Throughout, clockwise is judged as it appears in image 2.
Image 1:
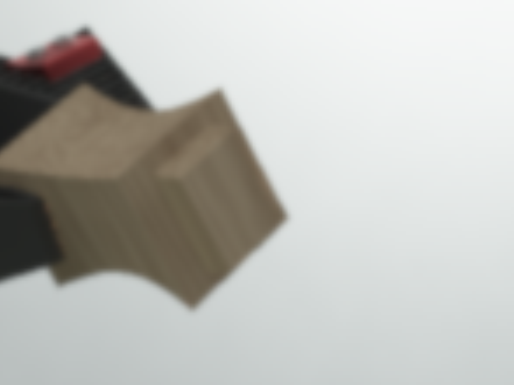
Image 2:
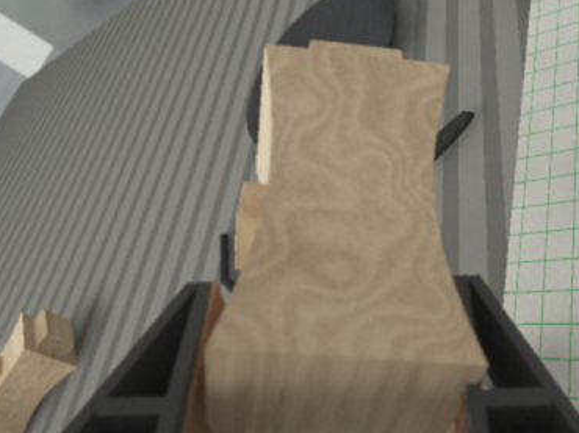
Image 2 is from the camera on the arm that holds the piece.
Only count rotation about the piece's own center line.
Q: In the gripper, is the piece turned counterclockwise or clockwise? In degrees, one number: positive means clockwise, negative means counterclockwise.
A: 11
